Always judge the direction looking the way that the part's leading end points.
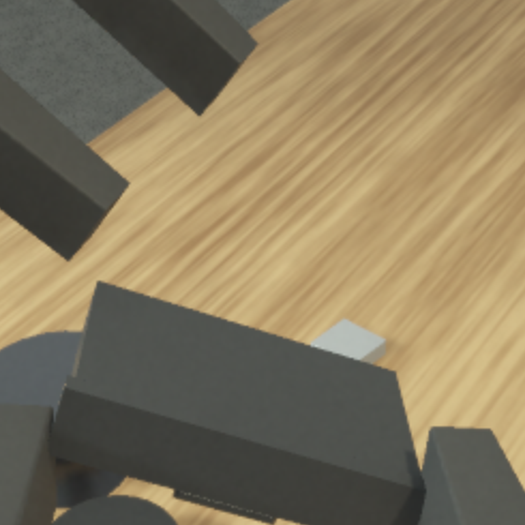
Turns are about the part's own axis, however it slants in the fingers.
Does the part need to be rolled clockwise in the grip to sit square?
no
